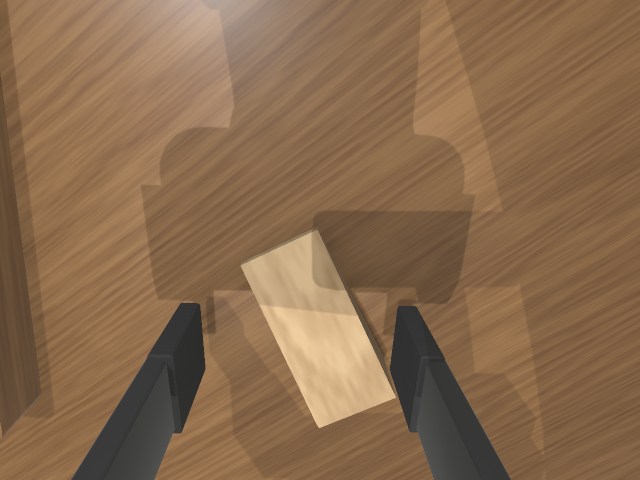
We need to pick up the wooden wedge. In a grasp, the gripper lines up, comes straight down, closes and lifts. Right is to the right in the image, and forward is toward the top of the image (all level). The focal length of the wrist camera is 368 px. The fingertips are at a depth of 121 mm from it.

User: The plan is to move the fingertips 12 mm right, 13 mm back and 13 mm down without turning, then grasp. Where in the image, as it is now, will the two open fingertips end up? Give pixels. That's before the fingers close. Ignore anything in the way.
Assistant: (248, 345) and (414, 346)

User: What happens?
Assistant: It's held firmly, and lifts cleanly.

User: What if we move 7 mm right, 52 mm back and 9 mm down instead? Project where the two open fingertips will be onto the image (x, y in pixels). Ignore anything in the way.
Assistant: (241, 434) and (396, 434)
